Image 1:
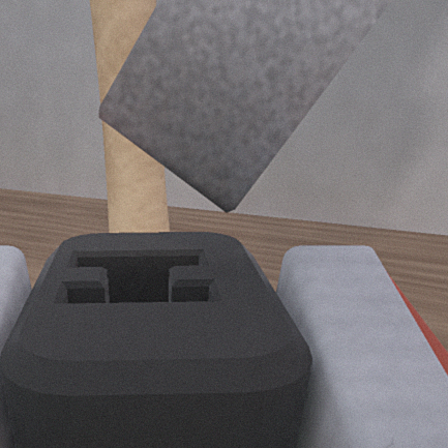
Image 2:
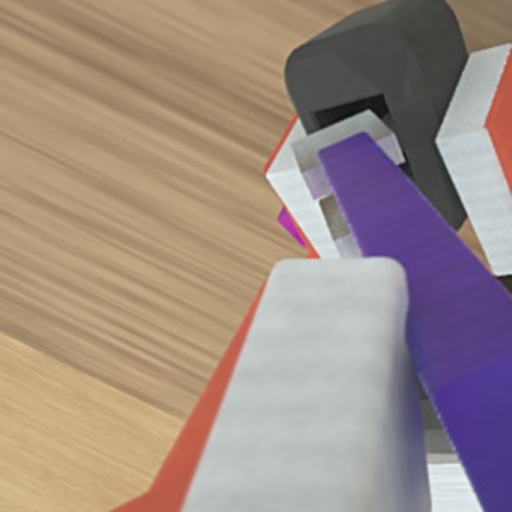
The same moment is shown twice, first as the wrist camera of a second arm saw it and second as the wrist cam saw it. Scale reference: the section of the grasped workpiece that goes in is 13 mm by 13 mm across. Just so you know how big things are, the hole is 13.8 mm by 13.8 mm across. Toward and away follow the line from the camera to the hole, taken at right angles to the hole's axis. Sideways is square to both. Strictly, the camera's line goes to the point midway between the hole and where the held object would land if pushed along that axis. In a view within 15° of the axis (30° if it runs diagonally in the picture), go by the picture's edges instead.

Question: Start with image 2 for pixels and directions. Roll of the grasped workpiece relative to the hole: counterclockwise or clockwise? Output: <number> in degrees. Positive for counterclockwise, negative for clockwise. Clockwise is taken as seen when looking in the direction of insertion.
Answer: 1
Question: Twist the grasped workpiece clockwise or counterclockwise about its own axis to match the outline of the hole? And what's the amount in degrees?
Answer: 1 degree clockwise
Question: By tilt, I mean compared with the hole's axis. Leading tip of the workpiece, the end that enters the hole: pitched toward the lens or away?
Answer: Away
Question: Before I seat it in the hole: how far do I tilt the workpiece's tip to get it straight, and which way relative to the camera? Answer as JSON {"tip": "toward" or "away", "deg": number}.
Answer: {"tip": "toward", "deg": 33}
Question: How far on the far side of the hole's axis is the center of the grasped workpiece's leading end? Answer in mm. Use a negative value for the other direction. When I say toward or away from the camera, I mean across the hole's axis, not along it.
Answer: -2.3
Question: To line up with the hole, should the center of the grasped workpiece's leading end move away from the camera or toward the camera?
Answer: Away
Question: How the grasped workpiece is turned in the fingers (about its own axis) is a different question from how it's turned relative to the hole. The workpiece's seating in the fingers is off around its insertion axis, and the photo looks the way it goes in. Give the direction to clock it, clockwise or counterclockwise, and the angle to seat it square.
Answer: clockwise, 18°
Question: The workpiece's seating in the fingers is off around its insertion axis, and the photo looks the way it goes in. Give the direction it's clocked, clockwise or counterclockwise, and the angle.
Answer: counterclockwise, 18°
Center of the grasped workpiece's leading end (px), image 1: (161,156)
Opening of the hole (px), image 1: (138,273)
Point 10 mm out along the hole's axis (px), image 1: (135,166)
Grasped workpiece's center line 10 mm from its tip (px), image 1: (232,47)
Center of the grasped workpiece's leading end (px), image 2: (347,167)
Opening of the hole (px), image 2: (363,145)
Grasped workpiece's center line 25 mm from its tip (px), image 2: (372,208)
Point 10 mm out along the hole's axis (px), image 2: (337,170)
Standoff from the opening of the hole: 10.8 mm
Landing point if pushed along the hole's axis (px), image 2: (374,141)
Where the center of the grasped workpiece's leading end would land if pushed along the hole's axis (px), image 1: (161,271)
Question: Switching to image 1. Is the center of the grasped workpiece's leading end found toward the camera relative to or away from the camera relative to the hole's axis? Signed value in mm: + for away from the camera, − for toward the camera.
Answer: 0.3
